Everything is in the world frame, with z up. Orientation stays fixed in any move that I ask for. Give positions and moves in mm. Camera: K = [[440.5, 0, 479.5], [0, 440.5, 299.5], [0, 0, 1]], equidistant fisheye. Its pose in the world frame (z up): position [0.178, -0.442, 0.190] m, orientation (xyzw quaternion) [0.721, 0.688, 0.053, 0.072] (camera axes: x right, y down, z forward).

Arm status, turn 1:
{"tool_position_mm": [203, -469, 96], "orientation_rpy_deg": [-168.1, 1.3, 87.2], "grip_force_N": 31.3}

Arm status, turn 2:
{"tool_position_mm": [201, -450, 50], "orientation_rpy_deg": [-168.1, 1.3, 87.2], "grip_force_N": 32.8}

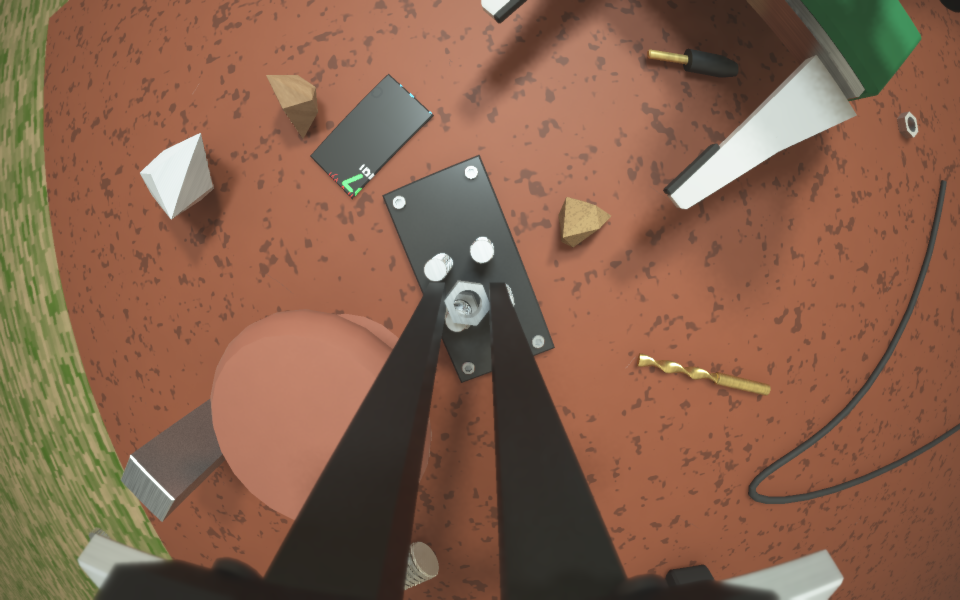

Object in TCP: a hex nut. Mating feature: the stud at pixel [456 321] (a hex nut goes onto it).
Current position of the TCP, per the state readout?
[201, -450, 50]

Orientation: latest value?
[-168.1, 1.3, 87.2]

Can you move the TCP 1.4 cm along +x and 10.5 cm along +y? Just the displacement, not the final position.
[14, 105, 0]
